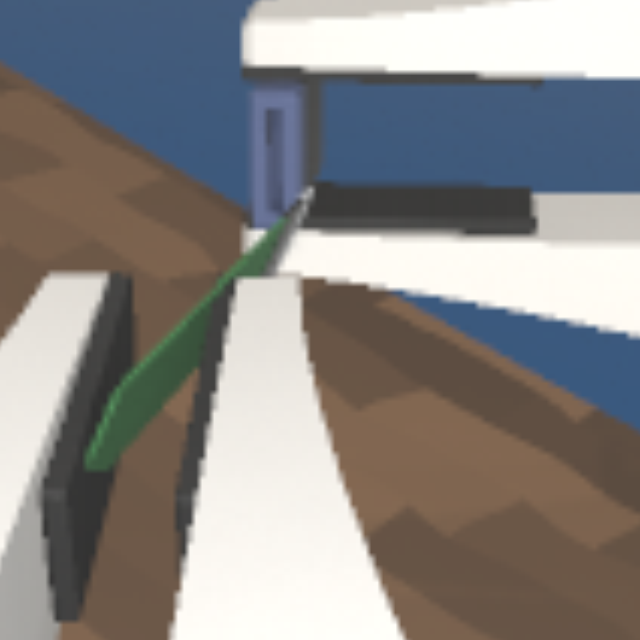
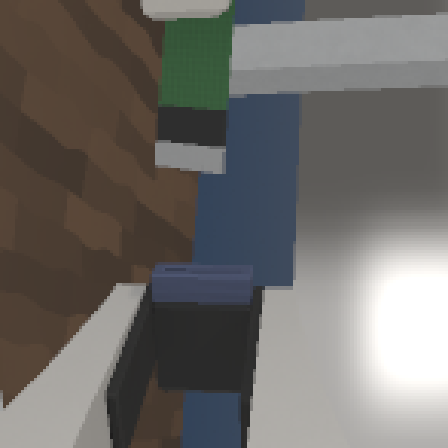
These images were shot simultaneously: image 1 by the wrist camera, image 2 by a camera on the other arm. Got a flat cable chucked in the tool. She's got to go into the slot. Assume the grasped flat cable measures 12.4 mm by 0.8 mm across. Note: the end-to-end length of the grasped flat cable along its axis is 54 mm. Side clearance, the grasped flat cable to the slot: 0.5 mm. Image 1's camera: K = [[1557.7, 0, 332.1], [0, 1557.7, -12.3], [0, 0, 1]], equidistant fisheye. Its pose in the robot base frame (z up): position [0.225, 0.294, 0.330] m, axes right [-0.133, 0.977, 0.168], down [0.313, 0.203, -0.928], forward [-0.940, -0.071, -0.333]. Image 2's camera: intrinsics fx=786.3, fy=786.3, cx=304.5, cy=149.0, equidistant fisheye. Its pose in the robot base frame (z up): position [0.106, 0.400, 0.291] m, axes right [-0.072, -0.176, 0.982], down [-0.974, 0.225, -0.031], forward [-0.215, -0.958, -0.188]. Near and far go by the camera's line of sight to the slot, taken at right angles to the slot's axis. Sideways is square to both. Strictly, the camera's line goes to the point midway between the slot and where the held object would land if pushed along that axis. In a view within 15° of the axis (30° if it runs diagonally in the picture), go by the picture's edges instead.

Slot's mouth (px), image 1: (274, 163)

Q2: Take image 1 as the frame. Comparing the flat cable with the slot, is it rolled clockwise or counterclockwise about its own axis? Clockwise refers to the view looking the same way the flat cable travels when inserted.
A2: Clockwise

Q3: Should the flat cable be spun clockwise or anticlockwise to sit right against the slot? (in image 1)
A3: anticlockwise
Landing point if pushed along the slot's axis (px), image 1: (313, 174)
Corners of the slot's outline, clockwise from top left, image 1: (266, 110), (281, 110), (282, 216), (267, 215)
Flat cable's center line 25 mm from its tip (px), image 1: (214, 319)

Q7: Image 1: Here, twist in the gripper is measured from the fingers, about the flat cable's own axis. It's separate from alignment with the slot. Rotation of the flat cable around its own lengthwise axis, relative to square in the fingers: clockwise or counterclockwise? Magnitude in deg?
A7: 24 deg clockwise
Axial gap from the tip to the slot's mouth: 19.3 mm
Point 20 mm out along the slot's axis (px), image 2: (199, 158)
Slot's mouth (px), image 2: (202, 269)
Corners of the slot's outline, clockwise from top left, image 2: (165, 266), (240, 268), (240, 272), (163, 270)
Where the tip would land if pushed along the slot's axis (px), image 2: (191, 279)
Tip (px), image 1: (290, 236)
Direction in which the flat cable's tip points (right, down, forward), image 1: [0.26, -0.16, 0.95]
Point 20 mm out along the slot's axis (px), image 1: (245, 226)
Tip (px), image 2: (188, 169)

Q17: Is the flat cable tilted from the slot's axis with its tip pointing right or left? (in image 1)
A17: Right
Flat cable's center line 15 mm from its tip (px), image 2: (194, 76)
